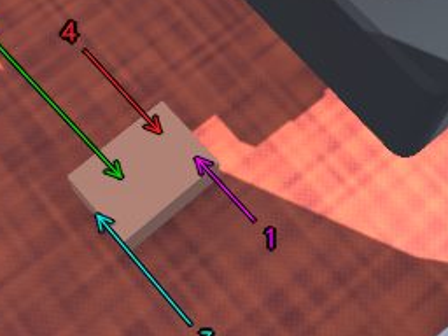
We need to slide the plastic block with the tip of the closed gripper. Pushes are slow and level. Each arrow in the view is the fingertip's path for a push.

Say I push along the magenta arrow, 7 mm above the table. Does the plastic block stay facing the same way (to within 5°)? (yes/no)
no
